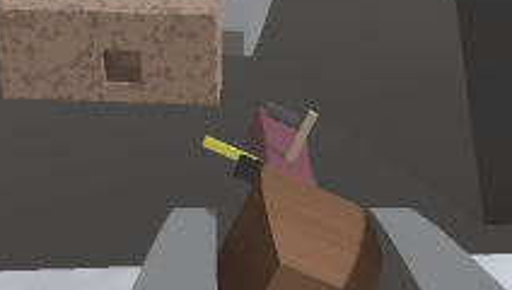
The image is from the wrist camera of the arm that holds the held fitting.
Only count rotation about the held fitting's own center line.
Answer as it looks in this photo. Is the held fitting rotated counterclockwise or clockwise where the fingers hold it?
clockwise
